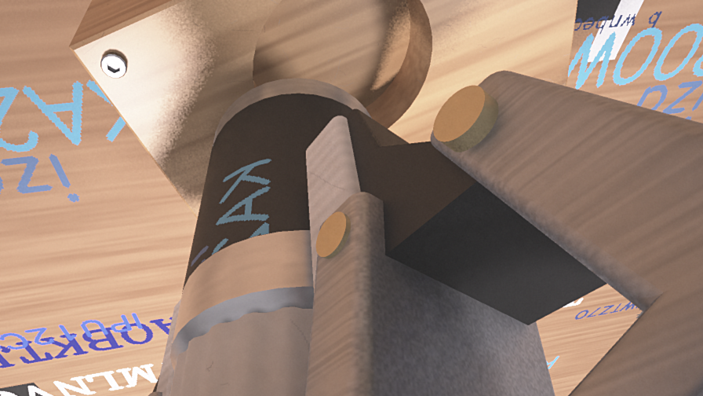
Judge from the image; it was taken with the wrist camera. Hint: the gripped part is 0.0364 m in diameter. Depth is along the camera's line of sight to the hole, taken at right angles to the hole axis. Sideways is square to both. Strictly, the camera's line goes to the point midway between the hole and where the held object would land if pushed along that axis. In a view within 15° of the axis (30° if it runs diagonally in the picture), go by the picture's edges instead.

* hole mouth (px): (344,70)
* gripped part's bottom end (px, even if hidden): (296,150)
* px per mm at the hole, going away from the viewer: 4.4
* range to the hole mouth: 9.6 cm
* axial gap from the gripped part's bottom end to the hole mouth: 4 mm
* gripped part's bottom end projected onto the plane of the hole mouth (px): (293,141)
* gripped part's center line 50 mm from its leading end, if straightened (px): (360,345)
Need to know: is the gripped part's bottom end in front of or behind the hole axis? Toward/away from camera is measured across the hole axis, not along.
behind
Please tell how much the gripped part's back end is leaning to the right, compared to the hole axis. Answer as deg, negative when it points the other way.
-9
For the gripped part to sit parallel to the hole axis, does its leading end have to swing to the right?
no
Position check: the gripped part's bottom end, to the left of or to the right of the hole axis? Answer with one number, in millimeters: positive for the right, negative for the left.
-16
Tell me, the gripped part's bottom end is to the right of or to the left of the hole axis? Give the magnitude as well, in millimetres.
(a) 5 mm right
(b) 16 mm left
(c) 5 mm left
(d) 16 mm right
b
